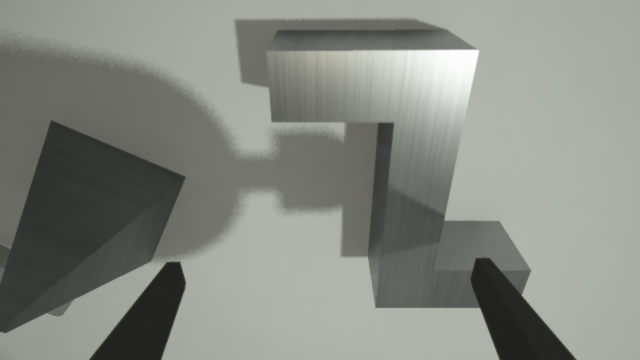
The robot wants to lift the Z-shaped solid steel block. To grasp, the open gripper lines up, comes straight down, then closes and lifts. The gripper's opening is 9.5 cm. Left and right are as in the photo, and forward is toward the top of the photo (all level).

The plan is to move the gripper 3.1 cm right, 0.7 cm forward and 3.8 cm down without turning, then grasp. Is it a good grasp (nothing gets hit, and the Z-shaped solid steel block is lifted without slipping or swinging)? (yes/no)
yes

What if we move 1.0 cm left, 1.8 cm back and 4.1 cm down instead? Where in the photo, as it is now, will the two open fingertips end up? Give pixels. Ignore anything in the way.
(196, 235) and (411, 232)

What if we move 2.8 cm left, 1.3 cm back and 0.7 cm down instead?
(119, 283) and (382, 280)

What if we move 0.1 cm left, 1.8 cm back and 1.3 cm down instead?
(198, 282) and (449, 279)

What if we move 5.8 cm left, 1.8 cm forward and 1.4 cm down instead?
(14, 201) and (295, 196)

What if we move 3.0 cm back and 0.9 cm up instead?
(190, 355) and (464, 352)
